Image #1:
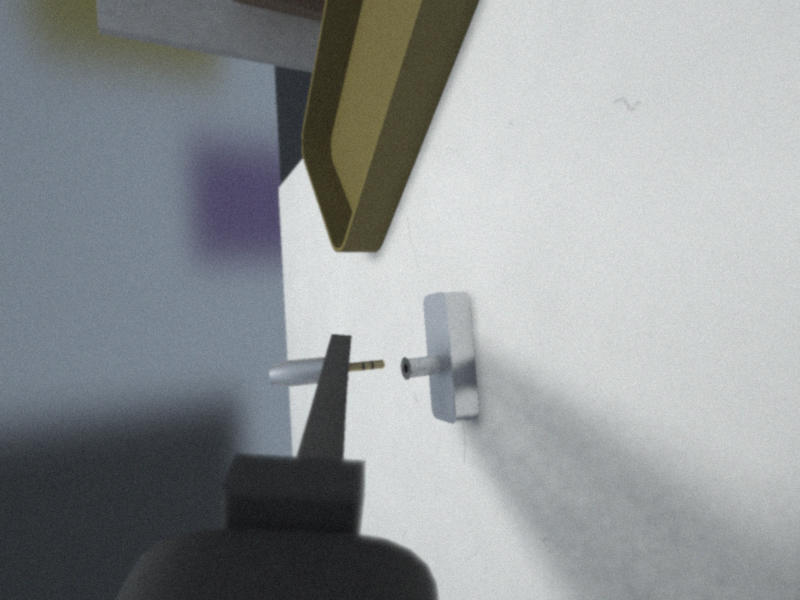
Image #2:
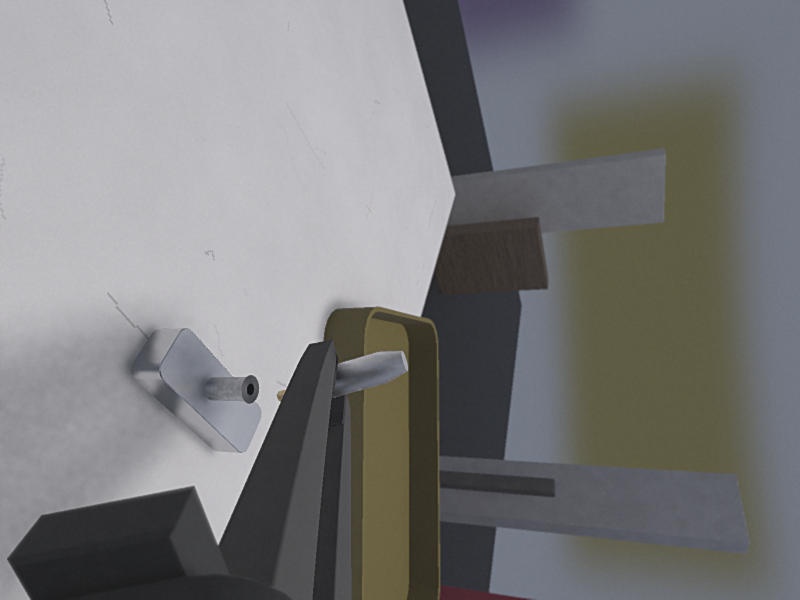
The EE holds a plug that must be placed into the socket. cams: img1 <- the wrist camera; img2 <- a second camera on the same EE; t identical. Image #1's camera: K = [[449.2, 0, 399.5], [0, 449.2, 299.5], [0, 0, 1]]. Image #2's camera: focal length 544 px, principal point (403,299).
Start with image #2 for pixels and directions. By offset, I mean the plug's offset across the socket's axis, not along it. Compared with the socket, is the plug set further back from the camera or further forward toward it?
Further back
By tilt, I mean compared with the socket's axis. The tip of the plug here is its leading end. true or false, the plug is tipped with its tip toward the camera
true
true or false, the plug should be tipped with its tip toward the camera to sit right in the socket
false
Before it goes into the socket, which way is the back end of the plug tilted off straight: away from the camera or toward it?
The back end is tilted 10° away from the camera.
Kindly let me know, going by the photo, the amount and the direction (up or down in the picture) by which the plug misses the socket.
Down, 2.3 mm
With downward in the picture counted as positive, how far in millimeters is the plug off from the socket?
+2.3 mm
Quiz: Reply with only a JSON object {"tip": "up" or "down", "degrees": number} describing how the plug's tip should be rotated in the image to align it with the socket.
{"tip": "up", "degrees": 16}
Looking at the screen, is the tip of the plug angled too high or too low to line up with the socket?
Too low
